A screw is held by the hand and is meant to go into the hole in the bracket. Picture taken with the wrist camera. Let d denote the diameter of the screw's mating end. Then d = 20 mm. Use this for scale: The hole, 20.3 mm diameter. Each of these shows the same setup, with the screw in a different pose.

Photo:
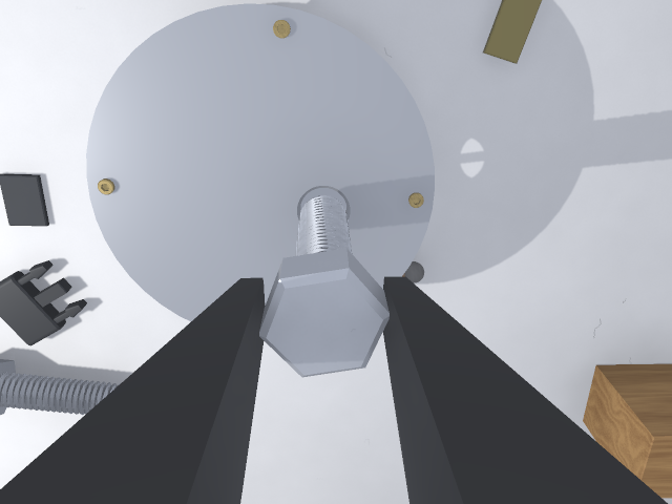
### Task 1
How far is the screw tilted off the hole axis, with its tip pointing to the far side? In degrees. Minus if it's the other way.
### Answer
0
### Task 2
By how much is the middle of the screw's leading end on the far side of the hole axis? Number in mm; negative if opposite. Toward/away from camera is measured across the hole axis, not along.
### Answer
0.0
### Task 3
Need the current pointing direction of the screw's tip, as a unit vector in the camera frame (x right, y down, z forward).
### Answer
[-0.04, -0.40, 0.92]

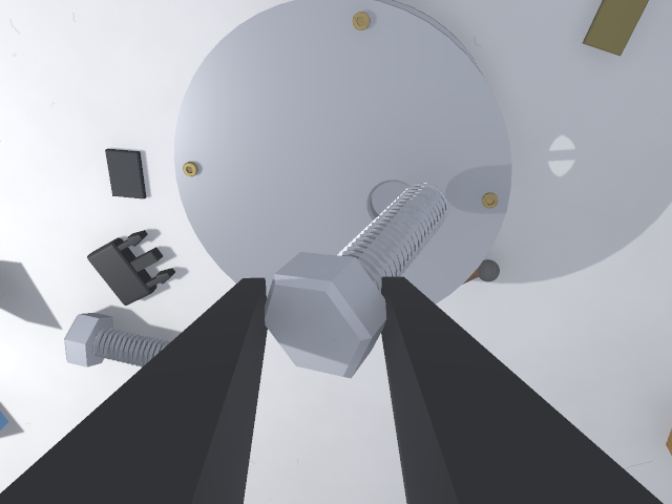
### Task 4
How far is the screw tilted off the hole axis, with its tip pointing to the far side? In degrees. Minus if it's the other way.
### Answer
-6
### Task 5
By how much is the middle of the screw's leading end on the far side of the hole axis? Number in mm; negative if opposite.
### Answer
-7.2
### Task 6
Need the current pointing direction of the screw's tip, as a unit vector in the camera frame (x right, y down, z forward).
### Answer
[0.47, -0.45, 0.76]
